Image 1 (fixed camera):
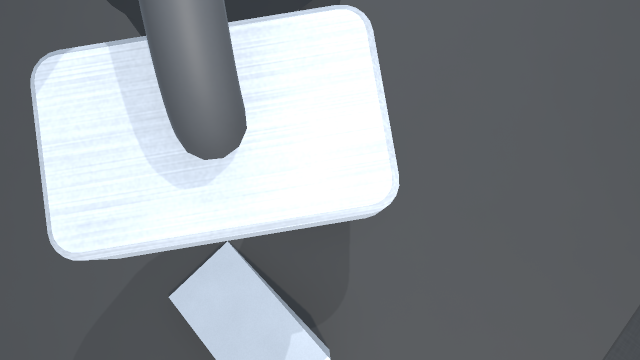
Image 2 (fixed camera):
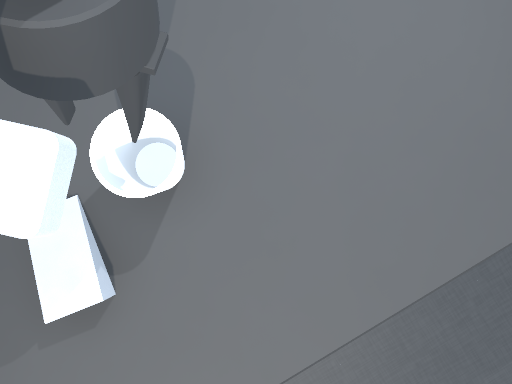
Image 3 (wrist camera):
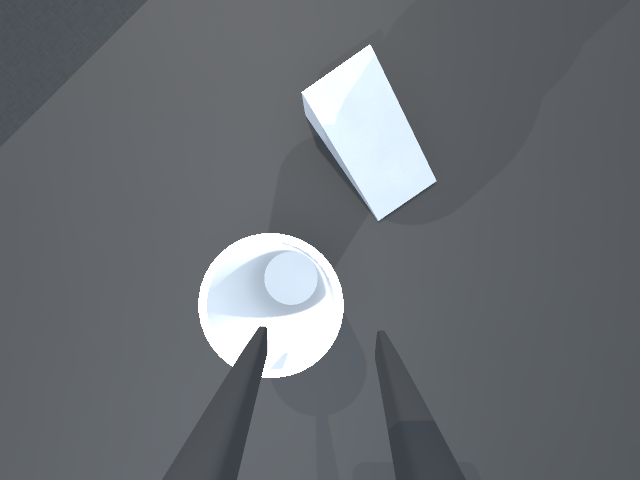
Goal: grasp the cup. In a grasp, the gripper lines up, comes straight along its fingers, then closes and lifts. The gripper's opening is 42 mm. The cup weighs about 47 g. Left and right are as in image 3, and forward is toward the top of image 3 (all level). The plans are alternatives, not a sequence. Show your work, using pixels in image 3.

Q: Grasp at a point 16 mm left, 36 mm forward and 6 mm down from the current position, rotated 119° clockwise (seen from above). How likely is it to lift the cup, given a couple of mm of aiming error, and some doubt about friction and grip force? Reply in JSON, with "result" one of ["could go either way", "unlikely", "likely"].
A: Open fingertips: [255, 291] and [307, 202]
Their height above the table: 92 mm
Way in: clear.
Between the pads: nothing. They close 2 mm short of it.
Answer: {"result": "unlikely"}

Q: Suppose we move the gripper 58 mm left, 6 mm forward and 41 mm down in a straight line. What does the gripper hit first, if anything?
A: Path of the gripper's tip: [321, 341] to [207, 303]
Height above the table: 99 mm to 58 mm
After 18 mm, a finger hits the cup at [337, 334].
Answer: The cup

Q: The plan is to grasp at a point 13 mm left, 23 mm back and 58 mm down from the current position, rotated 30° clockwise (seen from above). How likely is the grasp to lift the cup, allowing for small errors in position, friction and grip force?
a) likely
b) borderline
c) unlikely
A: Open fingertips: [267, 327] and [330, 367]
Their height above the table: 40 mm
Way in: a finger hits the cup at [249, 348].
Answer: c
